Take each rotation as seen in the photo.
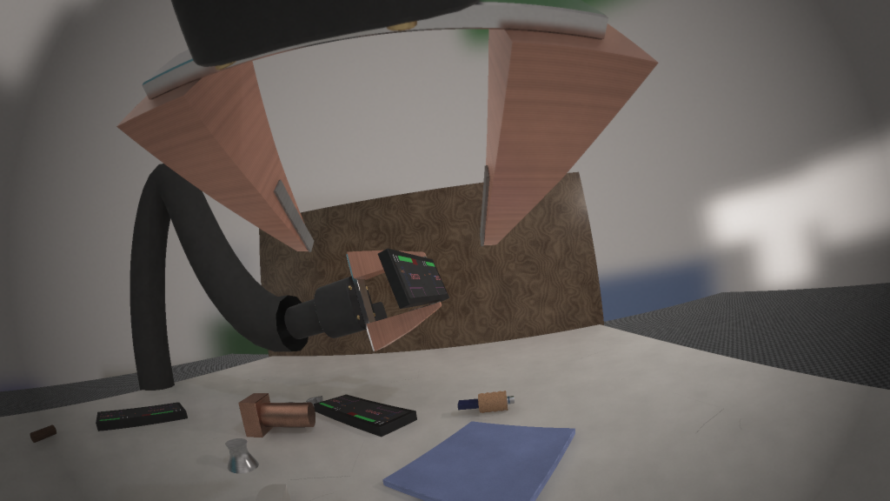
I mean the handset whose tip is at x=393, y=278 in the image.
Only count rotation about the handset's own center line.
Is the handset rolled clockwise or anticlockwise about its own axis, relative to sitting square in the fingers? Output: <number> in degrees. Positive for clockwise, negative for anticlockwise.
-6.7
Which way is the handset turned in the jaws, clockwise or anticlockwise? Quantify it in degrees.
6.7° anticlockwise
